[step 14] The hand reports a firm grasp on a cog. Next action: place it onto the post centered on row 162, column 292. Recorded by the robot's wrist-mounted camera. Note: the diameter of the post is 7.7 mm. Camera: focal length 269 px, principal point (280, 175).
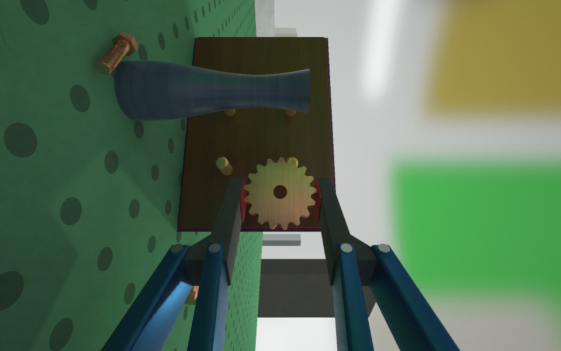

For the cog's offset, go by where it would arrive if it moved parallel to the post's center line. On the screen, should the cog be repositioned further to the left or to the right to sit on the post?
It should be repositioned further to the right.
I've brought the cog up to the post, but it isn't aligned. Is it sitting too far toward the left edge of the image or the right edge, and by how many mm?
The left edge, 7 mm
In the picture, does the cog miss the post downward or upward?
It misses downward in the picture.
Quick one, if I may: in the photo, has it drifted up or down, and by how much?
Down, 20 mm
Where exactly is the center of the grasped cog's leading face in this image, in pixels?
(280, 194)
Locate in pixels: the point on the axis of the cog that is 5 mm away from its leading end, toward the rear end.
(280, 193)
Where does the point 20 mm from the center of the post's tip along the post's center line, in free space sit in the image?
(293, 151)
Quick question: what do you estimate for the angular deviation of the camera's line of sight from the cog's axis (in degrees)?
10
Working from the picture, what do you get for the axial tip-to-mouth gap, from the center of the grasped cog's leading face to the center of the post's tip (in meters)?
0.000
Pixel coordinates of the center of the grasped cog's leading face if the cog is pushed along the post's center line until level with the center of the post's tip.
(280, 194)
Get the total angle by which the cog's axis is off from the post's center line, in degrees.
0
